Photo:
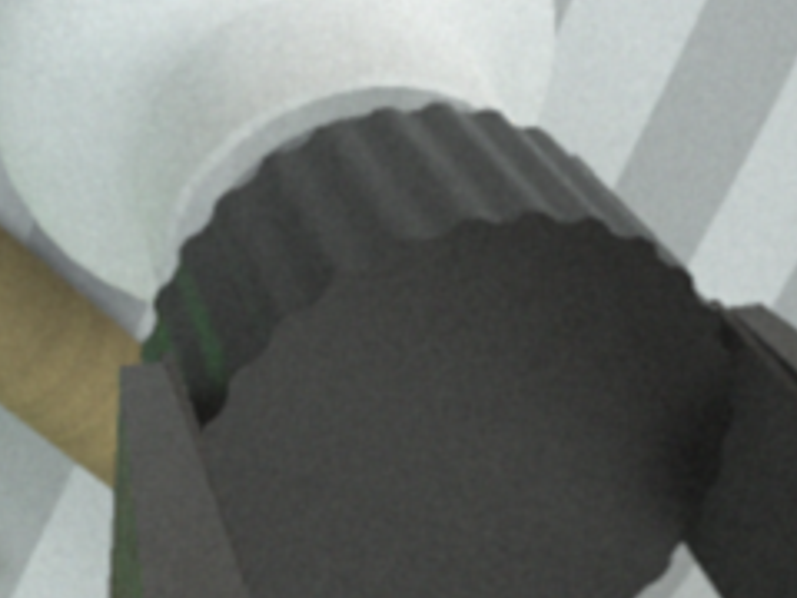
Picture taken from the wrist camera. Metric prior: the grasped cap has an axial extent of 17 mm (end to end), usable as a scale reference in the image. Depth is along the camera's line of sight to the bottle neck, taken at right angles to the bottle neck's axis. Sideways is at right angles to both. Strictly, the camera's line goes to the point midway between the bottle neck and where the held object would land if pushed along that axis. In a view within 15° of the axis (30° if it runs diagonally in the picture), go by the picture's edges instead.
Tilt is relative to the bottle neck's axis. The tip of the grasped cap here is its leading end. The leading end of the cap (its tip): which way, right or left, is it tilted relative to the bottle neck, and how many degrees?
Left, 5°
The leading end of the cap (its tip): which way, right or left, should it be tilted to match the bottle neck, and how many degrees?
Right, 5°
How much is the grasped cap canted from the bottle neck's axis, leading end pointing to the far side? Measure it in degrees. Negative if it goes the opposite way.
+8
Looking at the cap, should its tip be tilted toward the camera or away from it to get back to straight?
toward
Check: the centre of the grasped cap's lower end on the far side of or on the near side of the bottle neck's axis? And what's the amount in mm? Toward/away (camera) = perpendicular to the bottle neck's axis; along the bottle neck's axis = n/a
near side, 0.2 mm
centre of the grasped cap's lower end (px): (394, 349)
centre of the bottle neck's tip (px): (357, 257)
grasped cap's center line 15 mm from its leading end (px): (460, 466)
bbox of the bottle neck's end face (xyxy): [166, 87, 538, 405]
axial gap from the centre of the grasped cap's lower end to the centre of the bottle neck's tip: 11.4 mm
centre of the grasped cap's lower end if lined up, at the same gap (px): (393, 351)
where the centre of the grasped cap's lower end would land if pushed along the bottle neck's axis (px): (357, 255)
